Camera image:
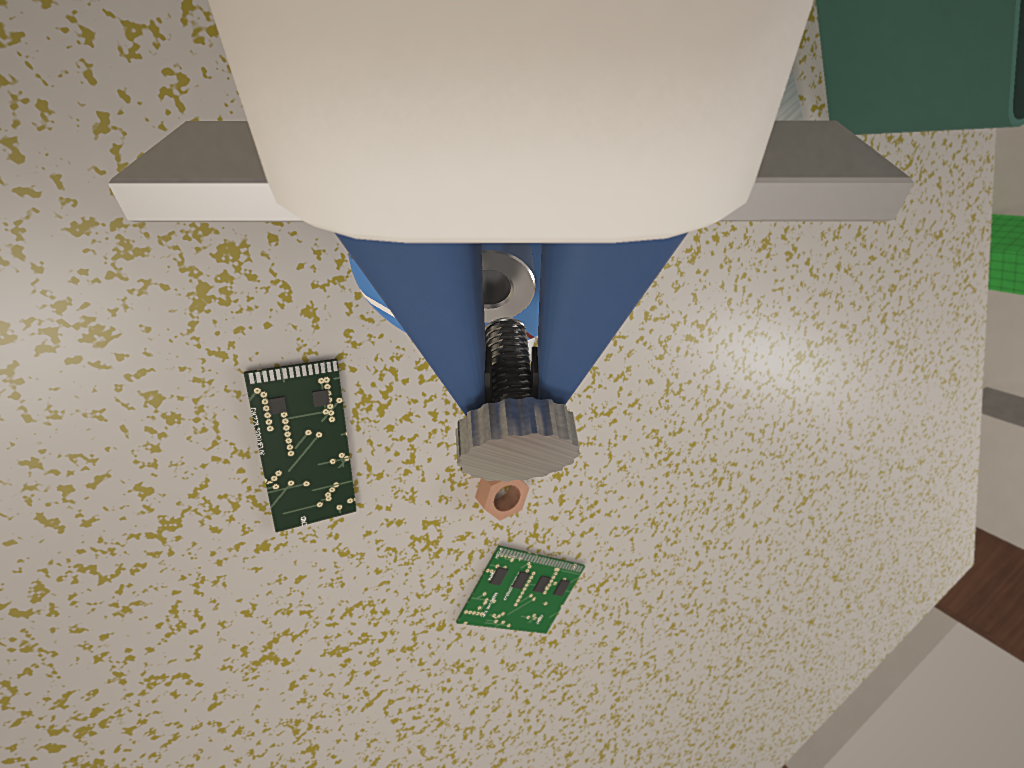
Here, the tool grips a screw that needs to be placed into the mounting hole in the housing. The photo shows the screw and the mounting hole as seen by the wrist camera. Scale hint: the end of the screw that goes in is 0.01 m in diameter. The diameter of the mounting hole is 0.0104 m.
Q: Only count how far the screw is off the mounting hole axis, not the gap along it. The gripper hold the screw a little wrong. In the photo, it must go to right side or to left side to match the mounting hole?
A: Left side
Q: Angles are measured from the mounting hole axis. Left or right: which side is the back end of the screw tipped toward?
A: Right
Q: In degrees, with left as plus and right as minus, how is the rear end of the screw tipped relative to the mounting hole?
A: -3°
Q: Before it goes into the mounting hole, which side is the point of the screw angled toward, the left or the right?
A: It's angled toward the left.
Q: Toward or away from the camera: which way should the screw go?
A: Toward the camera
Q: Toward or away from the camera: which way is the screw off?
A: Away from the camera
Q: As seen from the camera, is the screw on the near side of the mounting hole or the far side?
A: far
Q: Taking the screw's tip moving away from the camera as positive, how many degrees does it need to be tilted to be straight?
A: 9°
